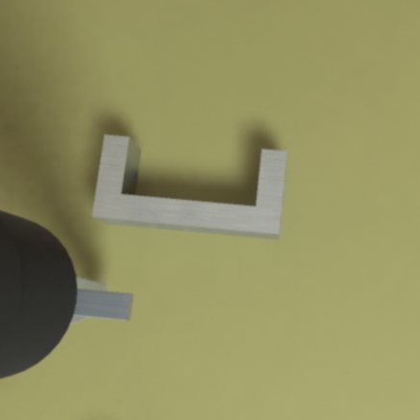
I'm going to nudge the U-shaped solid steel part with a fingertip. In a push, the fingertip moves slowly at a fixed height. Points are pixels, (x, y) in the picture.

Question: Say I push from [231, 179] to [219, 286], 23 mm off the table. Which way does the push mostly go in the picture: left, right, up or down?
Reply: down

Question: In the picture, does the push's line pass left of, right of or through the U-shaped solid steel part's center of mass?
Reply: Right of it

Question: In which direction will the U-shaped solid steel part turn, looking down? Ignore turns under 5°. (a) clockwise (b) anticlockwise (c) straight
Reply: a
